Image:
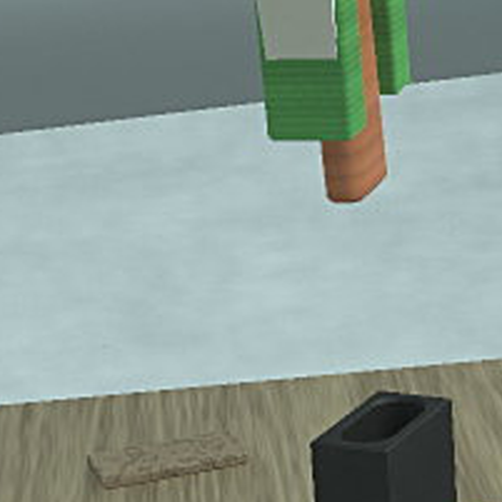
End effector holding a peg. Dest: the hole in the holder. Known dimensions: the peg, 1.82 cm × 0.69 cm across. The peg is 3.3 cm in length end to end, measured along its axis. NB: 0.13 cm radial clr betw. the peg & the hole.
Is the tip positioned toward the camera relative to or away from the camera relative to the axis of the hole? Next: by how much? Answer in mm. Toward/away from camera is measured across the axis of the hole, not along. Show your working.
Tip at [357, 189], hole at [382, 419]
Gap along the axis ≈ 40.4 mm
Pushed straight in, it lands at [373, 420]
Its miss has a component of 1.2 px toward the camera
Scale that way ≈ 2.12 px/mm
Offset = 1.2 / 2.12 = 0.6 mm
Answer: 0.6 mm toward
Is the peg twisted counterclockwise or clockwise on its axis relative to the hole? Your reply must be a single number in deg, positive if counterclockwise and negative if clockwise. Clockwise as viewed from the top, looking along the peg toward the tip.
11
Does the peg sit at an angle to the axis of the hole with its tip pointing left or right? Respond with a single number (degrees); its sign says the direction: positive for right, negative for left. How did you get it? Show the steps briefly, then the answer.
Tip at [357, 189]
10 mm back along its center line: [351, 130]
If it were straight, that would be at [353, 130]
The difference has a component of 2.6 px left
At about 6.19 px/mm, that's 2.6 / 6.19 = 0.4 mm
Its top leans asin(0.4 / 10) = 2° that way, so its tip points right
Answer: 2
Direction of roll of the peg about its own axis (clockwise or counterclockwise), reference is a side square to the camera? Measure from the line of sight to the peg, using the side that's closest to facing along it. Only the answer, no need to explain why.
clockwise
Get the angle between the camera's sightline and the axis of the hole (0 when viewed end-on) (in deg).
69
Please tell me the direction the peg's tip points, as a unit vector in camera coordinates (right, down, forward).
[0.10, 0.94, 0.31]
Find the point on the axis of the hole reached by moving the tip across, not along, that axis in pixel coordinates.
[367, 188]
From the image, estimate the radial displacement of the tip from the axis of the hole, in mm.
1.7
